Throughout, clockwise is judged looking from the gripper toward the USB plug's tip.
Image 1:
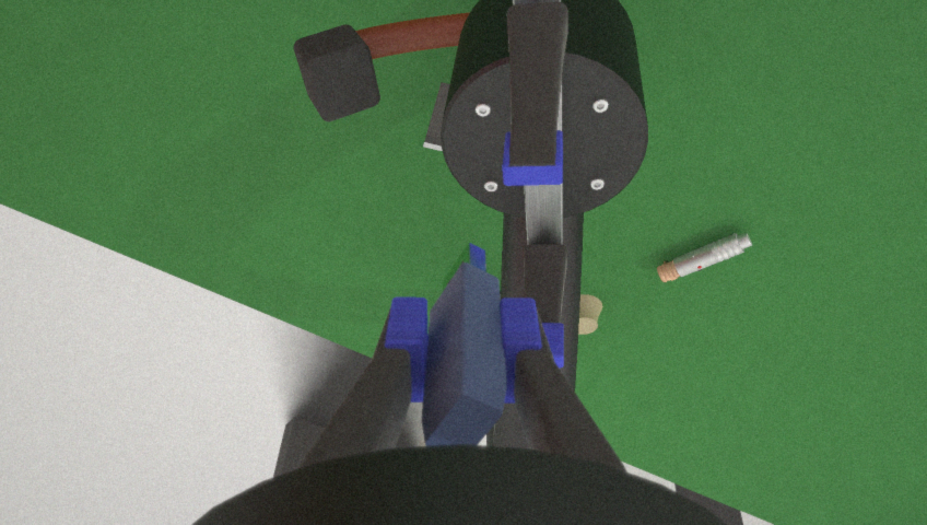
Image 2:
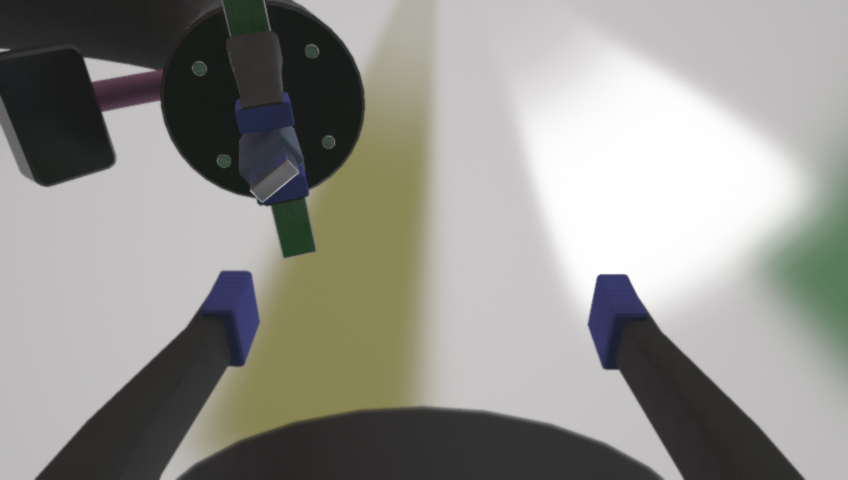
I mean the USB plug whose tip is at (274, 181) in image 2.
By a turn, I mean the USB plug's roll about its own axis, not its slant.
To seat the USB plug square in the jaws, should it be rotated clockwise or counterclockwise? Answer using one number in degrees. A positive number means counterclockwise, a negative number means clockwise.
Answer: 30
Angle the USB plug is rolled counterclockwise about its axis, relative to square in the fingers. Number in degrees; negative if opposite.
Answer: -30
